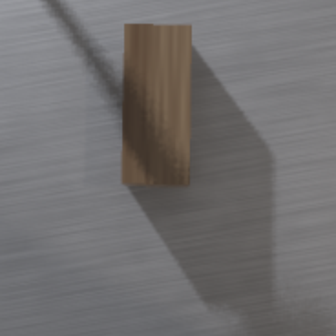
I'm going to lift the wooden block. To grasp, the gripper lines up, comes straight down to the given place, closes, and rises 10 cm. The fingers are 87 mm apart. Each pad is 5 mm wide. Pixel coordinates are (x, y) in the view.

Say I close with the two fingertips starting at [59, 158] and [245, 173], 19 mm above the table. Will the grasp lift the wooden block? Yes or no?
Yes
